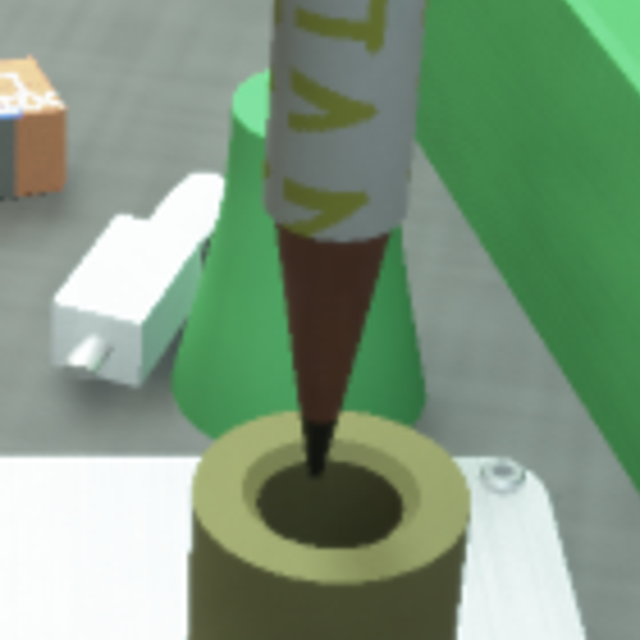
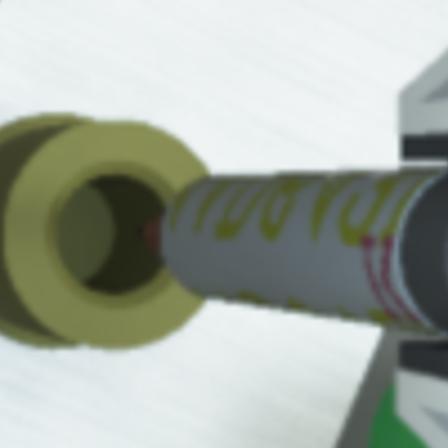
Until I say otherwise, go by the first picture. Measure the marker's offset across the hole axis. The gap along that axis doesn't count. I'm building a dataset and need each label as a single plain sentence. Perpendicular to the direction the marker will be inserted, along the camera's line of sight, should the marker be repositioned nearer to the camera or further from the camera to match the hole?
It should be repositioned nearer to the camera.
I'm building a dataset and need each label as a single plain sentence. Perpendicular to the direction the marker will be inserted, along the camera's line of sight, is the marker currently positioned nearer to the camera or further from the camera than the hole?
It is positioned further from the camera.
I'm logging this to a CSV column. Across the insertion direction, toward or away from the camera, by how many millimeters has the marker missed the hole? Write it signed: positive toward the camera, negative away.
-2.6
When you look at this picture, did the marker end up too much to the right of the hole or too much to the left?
left
